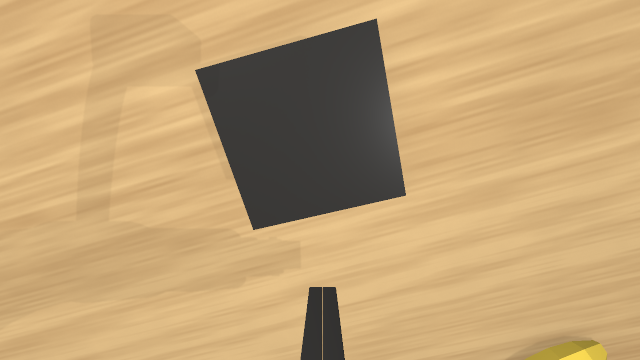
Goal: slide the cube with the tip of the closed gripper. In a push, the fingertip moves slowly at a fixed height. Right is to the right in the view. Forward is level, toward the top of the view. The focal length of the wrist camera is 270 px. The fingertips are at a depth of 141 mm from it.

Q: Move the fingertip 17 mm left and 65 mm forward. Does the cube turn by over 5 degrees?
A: Yes

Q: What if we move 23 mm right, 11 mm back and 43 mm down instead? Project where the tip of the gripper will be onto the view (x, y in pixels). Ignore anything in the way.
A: (355, 270)

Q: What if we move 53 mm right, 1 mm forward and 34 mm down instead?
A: (405, 262)
